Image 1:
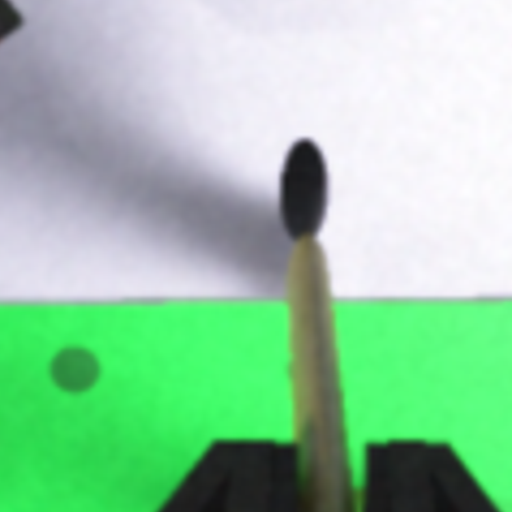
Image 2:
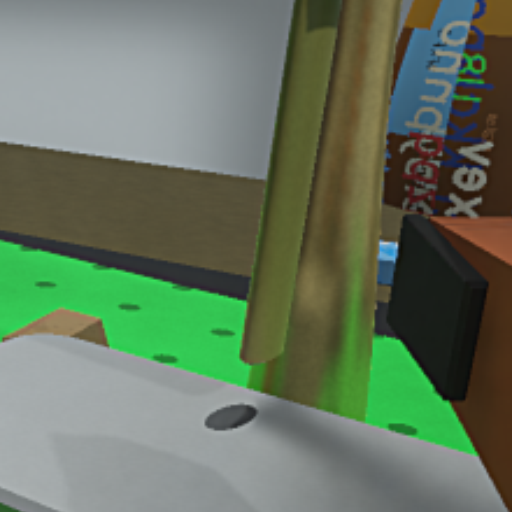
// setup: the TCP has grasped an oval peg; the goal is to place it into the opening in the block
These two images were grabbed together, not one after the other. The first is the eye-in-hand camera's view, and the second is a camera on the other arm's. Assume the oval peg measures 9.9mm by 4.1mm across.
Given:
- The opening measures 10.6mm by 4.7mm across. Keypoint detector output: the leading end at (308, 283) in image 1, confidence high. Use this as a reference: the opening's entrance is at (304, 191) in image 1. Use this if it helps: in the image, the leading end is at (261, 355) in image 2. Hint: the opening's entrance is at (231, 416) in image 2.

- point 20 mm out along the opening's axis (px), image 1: (316, 259)
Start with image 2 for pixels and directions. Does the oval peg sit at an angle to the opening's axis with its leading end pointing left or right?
left
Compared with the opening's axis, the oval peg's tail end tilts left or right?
right
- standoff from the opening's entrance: 6 mm
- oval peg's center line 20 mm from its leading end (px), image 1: (314, 364)
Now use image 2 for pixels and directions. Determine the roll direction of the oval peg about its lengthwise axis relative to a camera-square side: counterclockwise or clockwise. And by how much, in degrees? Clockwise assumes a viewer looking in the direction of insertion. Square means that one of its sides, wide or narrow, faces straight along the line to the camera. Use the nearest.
22° clockwise
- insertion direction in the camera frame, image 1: [-0.08, -0.32, 0.95]
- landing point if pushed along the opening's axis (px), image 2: (255, 401)
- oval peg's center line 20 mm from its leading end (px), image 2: (285, 202)
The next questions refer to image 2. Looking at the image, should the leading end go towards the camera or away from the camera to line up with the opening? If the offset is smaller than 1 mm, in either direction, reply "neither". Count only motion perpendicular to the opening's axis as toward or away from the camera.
towards
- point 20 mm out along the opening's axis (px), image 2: (250, 261)
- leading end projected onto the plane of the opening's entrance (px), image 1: (304, 262)
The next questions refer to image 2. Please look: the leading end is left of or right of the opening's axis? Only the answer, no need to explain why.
right
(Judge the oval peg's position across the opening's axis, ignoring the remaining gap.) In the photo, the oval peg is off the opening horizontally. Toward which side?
The right side
